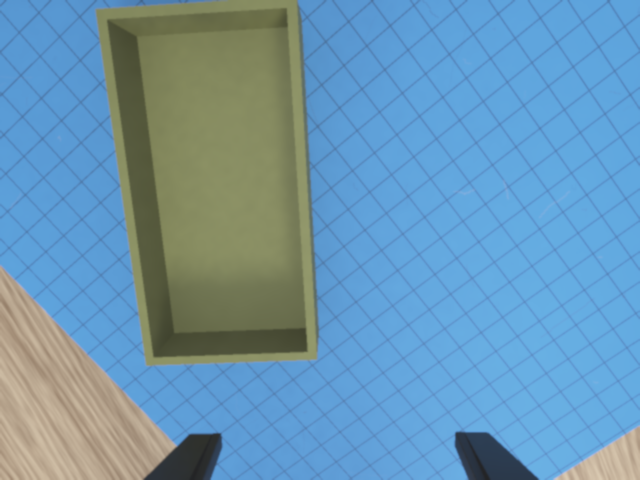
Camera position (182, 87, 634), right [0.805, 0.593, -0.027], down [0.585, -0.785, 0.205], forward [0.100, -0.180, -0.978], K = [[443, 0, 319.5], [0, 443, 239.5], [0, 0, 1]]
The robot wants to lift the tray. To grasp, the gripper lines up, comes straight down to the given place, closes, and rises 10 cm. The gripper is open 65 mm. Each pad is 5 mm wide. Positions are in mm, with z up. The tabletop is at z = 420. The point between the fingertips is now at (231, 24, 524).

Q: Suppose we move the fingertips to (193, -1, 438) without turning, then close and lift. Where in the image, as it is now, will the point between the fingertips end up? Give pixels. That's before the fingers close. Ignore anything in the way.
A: (238, 314)

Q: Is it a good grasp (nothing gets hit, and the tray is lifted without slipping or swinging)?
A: No
